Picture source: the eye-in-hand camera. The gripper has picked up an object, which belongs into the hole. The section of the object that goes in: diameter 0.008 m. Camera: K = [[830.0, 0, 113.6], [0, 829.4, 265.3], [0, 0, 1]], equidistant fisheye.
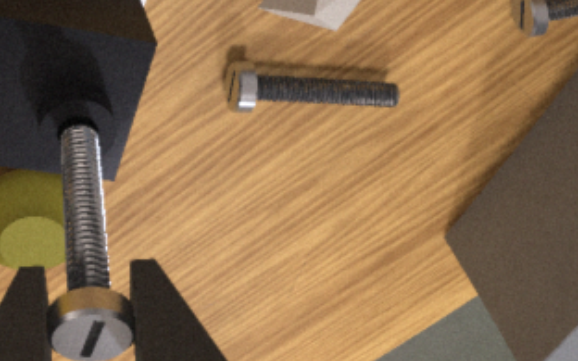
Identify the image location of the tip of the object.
(79, 138)

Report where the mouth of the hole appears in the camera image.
(77, 133)

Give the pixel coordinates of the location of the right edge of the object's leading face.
(97, 136)

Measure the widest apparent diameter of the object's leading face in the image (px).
36

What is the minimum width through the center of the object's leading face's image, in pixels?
27

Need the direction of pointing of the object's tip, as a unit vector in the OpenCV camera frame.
[-0.07, -0.75, 0.66]

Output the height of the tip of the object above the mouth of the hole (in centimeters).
0.16

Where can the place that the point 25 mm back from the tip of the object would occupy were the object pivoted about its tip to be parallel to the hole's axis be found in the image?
(91, 210)

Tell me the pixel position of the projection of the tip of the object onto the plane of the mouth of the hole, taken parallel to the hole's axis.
(78, 134)

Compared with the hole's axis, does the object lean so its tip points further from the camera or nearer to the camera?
nearer

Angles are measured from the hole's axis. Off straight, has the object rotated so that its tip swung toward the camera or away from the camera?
Toward the camera

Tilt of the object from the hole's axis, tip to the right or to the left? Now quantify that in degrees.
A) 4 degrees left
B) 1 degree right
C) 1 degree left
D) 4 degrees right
D

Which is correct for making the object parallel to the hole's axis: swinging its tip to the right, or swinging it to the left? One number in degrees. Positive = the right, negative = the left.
-4
